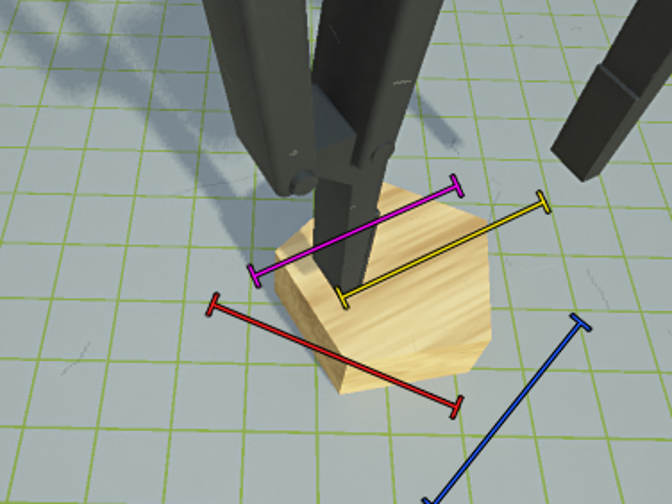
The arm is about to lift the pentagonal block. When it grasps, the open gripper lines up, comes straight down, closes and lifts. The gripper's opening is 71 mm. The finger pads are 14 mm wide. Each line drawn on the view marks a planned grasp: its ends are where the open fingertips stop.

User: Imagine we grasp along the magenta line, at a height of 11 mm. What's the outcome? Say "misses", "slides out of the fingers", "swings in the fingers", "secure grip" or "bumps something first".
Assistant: secure grip
